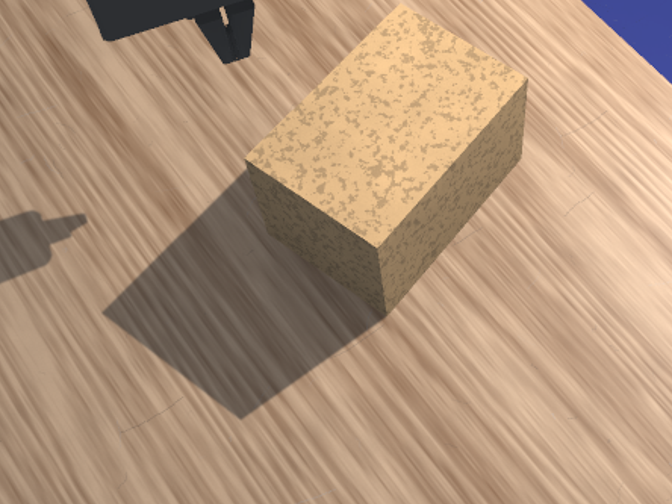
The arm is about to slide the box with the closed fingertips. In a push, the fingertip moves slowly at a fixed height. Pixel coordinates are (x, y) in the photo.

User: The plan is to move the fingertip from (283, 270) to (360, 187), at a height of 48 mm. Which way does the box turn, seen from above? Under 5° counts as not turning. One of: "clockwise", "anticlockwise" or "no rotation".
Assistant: no rotation
